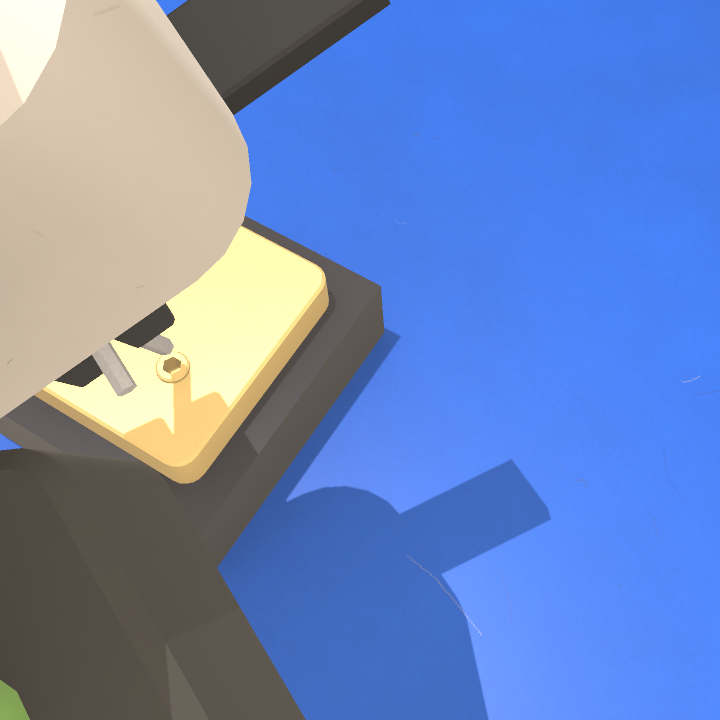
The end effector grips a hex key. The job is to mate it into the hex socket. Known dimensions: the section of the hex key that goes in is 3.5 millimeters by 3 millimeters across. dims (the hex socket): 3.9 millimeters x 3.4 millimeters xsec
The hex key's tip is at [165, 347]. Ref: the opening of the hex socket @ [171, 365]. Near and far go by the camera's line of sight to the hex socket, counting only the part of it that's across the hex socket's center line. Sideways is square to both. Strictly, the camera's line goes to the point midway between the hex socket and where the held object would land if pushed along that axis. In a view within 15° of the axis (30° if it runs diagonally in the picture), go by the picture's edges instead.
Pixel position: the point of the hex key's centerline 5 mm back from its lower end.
[157, 343]
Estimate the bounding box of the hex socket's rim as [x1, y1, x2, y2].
[162, 357, 181, 373]
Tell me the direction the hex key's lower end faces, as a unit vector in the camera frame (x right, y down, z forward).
[0.16, 0.11, 0.98]
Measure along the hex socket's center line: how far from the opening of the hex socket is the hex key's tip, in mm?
8 mm
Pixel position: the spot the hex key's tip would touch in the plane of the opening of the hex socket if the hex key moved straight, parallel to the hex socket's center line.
[174, 366]
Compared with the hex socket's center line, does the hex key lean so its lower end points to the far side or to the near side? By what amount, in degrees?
far side, 17°
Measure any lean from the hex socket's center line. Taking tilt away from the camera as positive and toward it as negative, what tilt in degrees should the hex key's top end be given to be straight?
+17°
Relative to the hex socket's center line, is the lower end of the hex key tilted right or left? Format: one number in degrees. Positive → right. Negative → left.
14
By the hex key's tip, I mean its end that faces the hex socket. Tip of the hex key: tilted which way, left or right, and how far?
14° to the right
